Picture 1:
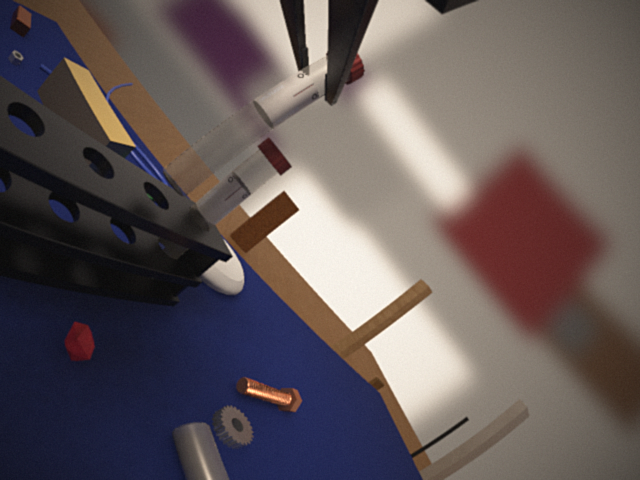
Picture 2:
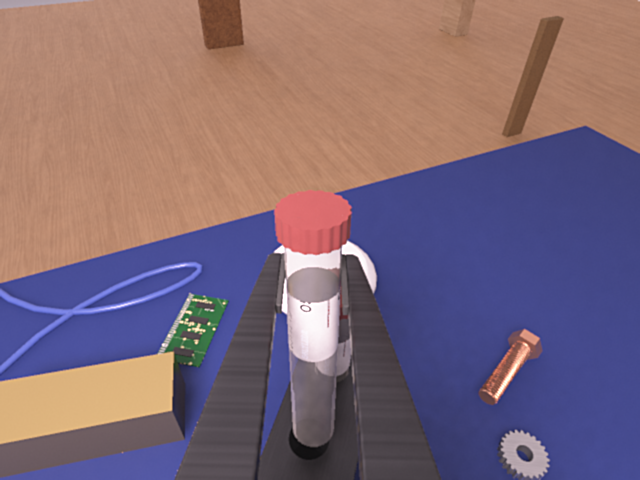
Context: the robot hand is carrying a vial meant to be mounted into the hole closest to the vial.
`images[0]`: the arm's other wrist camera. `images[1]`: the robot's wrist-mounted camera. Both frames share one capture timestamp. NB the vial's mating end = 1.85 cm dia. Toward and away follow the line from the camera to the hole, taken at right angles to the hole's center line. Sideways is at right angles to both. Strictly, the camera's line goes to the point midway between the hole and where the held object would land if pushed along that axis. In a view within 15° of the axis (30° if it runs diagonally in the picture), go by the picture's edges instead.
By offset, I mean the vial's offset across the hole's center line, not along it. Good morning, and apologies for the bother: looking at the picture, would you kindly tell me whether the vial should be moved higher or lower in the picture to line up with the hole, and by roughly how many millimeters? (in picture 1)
Higher, by 1.6 mm

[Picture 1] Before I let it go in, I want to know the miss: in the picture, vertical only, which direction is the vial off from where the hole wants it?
Down

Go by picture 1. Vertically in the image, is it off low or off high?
Low

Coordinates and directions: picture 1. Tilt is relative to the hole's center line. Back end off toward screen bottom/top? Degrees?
Toward screen bottom, 3°

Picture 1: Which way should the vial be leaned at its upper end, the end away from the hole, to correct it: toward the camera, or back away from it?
Toward the camera

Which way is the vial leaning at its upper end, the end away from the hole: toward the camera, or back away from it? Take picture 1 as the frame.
Back away from it

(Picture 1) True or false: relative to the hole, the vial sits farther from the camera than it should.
False
